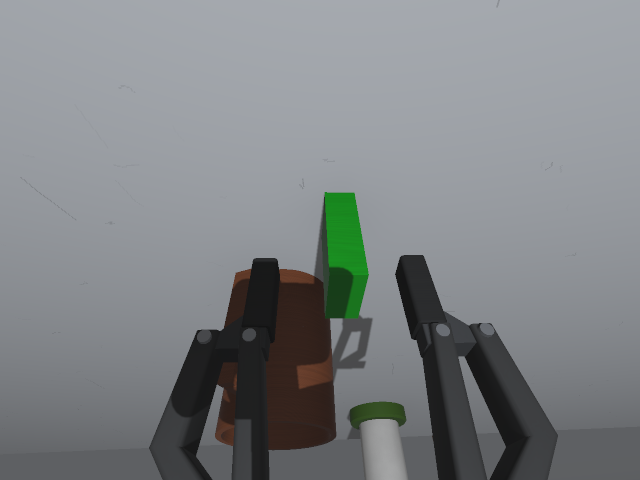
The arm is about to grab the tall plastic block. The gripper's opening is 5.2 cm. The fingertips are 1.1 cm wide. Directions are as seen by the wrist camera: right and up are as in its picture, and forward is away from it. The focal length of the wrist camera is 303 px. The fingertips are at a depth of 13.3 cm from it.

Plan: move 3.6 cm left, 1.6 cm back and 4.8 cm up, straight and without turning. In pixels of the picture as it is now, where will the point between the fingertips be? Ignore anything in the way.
(247, 145)

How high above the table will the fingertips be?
4.0 cm

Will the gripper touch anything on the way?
No.

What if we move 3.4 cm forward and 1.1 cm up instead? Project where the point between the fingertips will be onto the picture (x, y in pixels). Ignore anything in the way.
(334, 240)

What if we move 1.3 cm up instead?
(338, 237)
